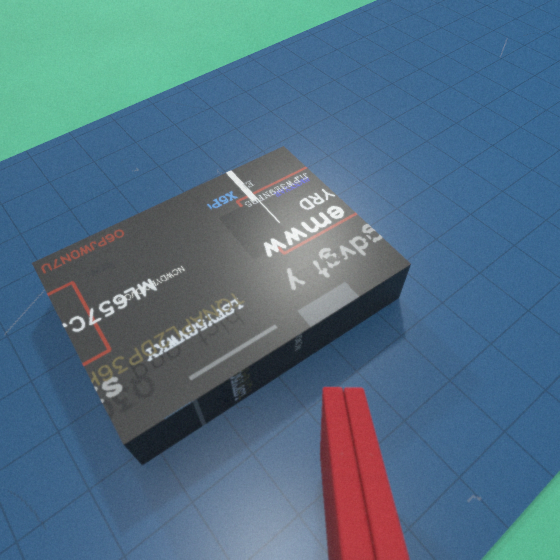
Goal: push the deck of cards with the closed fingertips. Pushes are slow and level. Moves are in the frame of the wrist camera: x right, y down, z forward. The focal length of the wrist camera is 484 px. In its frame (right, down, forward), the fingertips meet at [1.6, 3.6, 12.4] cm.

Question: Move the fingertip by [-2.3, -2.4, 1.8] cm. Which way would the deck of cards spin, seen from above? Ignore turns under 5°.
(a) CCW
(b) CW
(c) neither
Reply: c

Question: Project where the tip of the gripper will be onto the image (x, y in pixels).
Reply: [255, 320]
